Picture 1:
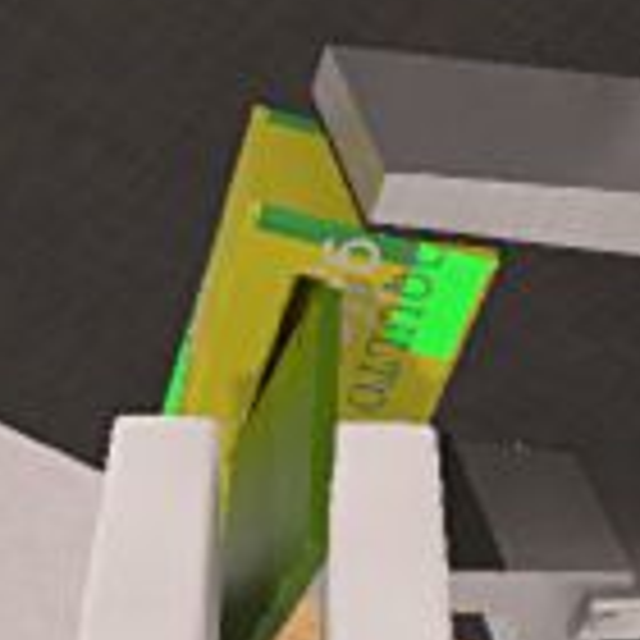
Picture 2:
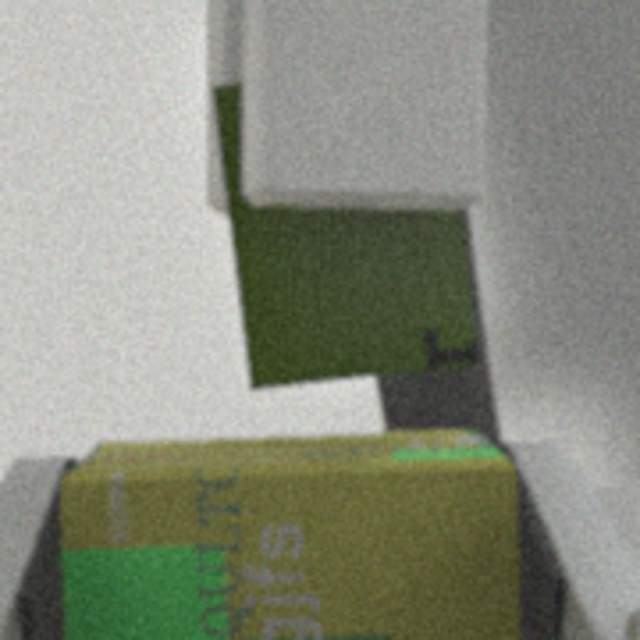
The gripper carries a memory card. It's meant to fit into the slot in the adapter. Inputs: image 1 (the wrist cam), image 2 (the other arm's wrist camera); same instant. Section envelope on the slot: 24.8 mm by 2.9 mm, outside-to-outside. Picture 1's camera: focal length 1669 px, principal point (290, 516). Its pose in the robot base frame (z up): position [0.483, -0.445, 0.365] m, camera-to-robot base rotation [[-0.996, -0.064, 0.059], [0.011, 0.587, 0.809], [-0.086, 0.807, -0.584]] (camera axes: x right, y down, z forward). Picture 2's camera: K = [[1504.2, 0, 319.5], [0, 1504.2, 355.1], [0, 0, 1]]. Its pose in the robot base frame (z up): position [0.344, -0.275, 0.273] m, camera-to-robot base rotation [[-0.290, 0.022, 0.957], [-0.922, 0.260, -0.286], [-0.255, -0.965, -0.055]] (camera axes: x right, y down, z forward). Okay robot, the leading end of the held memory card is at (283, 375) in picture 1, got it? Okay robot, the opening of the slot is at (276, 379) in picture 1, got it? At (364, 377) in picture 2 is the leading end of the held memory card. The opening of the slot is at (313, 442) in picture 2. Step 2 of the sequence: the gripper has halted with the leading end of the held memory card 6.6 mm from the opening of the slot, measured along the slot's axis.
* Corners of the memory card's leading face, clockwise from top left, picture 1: (320, 280), (342, 288), (250, 460), (231, 454)
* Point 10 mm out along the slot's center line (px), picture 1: (274, 442)
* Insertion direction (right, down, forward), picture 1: [0.01, -0.66, 0.75]
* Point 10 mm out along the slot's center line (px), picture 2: (310, 347)
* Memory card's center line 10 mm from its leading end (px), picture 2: (352, 282)
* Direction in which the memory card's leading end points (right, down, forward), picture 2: [0.12, 0.99, 0.06]
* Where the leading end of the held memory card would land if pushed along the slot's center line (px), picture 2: (365, 440)
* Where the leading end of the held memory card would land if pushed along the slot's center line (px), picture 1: (284, 335)

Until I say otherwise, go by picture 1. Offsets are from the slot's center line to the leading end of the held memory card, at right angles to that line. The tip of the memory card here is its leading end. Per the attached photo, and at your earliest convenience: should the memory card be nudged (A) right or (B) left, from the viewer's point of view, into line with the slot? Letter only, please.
B

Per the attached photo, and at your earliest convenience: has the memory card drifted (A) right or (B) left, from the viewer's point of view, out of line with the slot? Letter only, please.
A

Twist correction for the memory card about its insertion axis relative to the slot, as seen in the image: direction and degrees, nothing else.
counterclockwise 5°

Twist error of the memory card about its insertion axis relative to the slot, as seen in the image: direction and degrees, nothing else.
clockwise 5°

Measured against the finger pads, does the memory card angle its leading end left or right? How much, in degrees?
1° right

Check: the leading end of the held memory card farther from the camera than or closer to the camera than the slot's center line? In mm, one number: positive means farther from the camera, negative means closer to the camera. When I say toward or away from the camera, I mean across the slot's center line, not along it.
-5.5

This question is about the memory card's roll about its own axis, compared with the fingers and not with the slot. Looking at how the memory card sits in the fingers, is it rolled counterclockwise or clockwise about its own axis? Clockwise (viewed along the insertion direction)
Clockwise
